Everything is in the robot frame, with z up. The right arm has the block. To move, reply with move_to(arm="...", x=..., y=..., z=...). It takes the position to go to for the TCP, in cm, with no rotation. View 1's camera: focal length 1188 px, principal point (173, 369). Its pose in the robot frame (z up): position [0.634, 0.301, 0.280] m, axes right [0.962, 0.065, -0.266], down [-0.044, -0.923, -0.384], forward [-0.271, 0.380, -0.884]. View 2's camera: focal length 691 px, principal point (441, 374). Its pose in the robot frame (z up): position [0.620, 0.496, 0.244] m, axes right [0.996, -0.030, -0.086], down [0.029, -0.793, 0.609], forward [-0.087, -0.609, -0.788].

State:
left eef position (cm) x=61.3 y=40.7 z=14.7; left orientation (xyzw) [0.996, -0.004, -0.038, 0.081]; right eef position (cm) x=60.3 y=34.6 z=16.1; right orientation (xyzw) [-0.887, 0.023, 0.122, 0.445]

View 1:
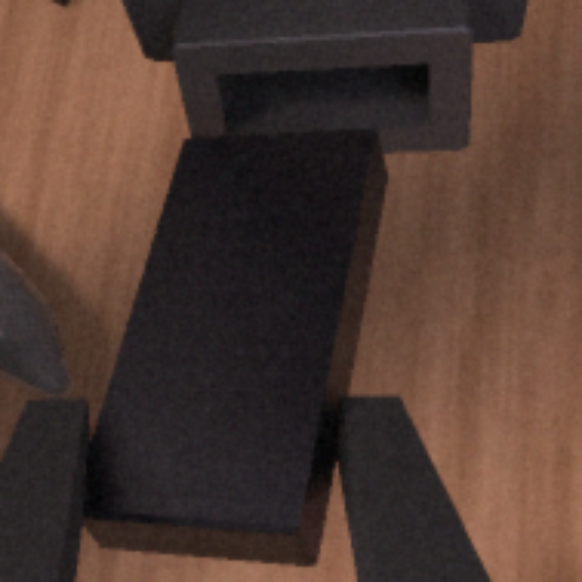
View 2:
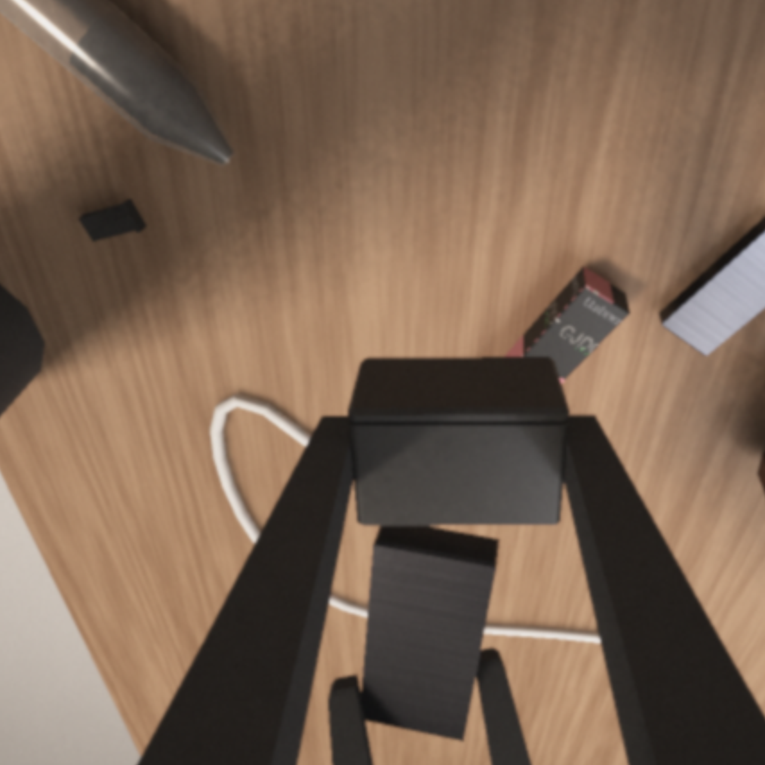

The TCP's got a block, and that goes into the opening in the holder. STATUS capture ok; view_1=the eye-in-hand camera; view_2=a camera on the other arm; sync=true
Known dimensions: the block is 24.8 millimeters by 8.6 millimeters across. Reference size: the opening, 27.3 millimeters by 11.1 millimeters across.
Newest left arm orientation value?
[0.996, -0.004, -0.038, 0.081]

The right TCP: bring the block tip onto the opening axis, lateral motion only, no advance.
move_to(arm="right", x=60.7, y=34.6, z=15.9)

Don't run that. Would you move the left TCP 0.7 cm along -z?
move_to(arm="left", x=61.3, y=40.7, z=14.0)
